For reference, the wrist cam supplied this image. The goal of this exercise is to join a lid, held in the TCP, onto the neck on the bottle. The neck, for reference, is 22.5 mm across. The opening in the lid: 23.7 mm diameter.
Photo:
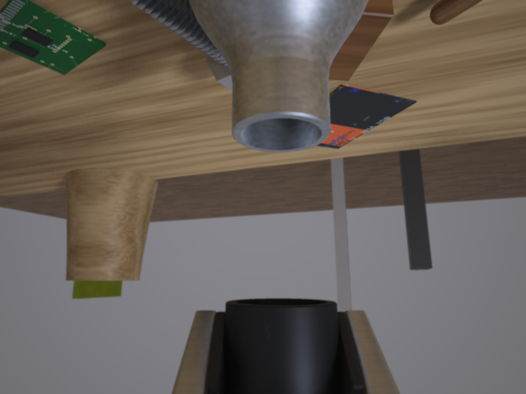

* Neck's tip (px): [280, 135]
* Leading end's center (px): [280, 301]
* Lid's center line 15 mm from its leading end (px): [281, 364]
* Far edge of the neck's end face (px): [280, 152]
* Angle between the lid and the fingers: 47 deg
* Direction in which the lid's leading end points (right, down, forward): [0.00, -0.98, 0.22]
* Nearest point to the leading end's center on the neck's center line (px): [283, 307]
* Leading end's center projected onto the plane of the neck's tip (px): [278, 162]

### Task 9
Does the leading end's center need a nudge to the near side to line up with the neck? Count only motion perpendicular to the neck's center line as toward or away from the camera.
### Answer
Yes

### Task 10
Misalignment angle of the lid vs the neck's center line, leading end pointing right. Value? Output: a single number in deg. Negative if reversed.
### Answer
0

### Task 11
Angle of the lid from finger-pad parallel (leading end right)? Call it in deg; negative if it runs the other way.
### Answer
0

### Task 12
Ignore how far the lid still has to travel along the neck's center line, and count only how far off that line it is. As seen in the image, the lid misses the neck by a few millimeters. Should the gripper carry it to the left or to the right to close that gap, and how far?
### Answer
To the right, 1 mm
